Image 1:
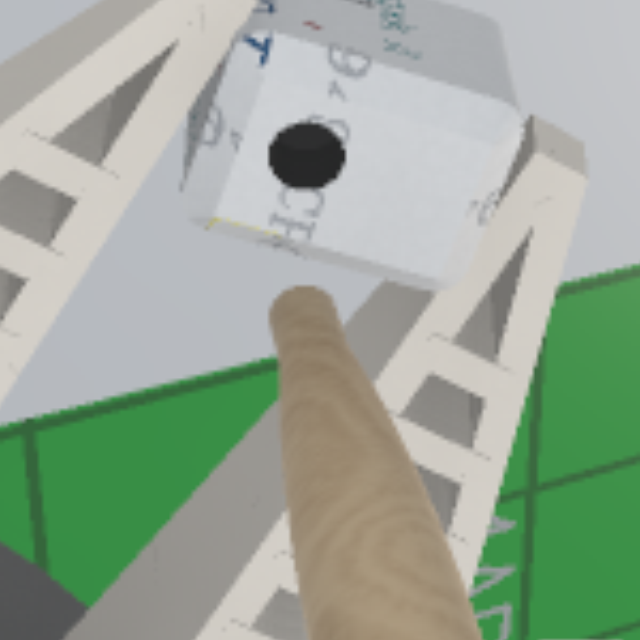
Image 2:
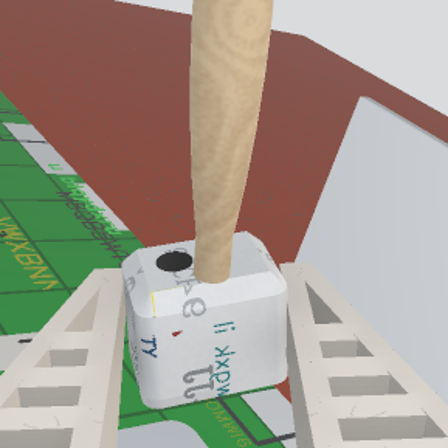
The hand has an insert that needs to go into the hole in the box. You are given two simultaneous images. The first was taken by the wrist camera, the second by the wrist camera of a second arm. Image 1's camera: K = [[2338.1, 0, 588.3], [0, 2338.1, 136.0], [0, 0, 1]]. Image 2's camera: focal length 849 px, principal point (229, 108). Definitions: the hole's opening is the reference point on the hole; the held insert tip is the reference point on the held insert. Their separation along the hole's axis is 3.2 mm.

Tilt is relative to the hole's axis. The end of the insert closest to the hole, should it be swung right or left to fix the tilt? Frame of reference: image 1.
It should be swung right.
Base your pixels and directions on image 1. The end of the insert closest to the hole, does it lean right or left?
It leans left.
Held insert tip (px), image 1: (302, 313)
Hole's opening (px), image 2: (174, 261)
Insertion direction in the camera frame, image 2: [0.03, 0.93, 0.38]
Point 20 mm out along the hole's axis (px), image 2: (165, 119)
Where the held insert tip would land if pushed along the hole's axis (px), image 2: (212, 297)
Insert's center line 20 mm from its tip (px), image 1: (352, 490)
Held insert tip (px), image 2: (211, 274)
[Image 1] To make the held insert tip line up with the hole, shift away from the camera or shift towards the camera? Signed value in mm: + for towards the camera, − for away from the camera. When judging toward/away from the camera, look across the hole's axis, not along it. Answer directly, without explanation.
9.7
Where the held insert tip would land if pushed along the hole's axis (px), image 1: (301, 288)
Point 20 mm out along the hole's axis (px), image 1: (310, 318)
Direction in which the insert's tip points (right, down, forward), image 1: [-0.25, -0.44, 0.86]
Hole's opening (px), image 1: (306, 156)
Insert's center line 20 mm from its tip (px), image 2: (224, 116)
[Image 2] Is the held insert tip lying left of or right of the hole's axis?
Right
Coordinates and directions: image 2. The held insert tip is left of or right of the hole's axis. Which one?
Right
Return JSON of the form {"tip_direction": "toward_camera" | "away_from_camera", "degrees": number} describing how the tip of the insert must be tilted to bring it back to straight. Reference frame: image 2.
{"tip_direction": "away_from_camera", "degrees": 3.9}
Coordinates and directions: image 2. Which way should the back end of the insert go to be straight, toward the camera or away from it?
Toward the camera, by 3.9°.
